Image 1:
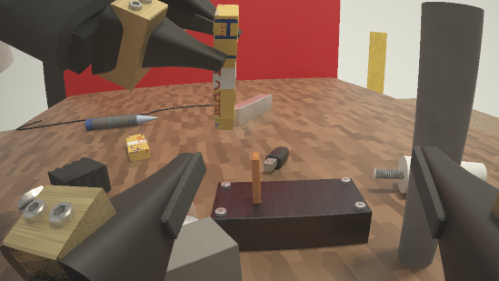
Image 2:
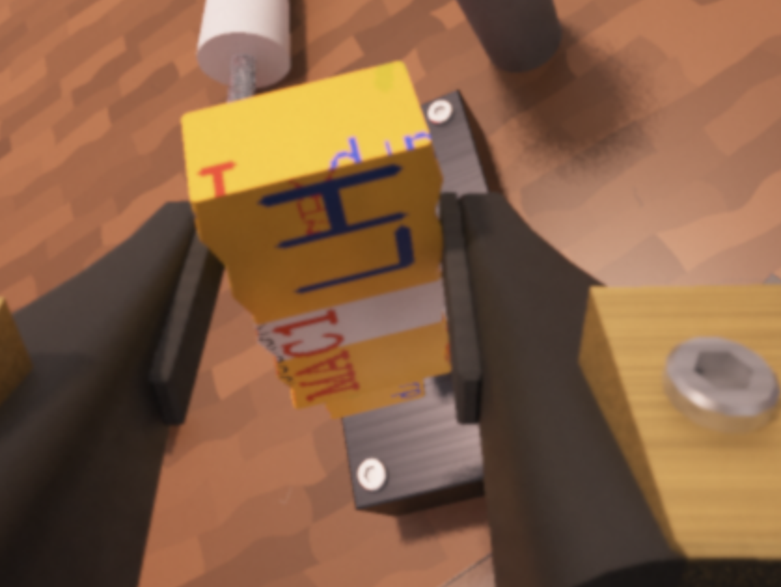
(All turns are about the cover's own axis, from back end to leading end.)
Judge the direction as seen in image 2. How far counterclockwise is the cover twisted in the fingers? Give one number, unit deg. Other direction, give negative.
13
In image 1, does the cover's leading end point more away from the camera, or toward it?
away
